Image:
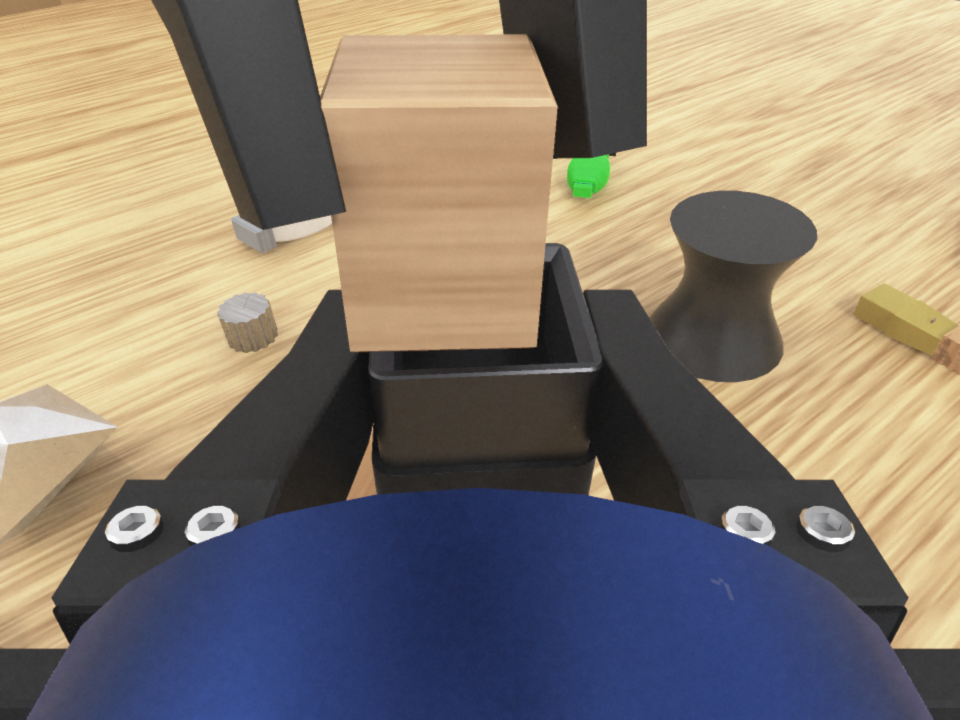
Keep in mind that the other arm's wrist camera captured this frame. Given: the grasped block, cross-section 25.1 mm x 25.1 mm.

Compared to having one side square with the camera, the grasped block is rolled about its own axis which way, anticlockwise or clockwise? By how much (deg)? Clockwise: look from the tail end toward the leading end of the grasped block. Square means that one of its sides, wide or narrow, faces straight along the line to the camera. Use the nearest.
0°

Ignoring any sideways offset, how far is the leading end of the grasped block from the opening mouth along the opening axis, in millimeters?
8.9 mm

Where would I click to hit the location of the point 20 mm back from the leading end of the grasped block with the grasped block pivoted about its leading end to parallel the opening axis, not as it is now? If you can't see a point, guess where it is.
[438, 175]

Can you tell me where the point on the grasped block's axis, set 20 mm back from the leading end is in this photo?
[439, 173]

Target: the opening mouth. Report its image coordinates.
[480, 301]

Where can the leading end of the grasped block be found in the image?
[442, 299]

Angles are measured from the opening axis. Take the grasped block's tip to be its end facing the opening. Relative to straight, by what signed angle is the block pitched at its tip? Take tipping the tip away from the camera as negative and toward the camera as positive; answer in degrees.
+2°

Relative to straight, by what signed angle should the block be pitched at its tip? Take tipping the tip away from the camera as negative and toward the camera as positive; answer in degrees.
-2°

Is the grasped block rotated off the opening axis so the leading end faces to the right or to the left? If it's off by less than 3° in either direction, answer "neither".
neither

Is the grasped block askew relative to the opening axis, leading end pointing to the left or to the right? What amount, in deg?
0°

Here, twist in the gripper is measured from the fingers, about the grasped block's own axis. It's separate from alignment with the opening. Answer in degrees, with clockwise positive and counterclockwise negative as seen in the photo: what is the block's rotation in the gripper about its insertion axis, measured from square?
+24°

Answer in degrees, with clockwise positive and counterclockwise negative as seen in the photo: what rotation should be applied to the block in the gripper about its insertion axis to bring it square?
-24°

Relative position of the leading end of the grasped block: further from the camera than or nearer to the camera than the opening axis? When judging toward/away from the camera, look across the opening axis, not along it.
nearer

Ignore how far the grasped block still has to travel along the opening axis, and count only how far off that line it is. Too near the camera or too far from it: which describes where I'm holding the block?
Too near the camera.

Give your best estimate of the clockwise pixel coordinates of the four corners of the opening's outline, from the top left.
[396, 257], [551, 252], [579, 354], [392, 361]

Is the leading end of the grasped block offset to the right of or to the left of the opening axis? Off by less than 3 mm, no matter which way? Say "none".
left

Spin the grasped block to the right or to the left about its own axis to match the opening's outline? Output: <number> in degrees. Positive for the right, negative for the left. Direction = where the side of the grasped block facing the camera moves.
1

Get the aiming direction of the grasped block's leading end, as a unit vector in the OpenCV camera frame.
[-0.01, 0.76, 0.64]

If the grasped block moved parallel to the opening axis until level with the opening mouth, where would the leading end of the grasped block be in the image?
[444, 344]
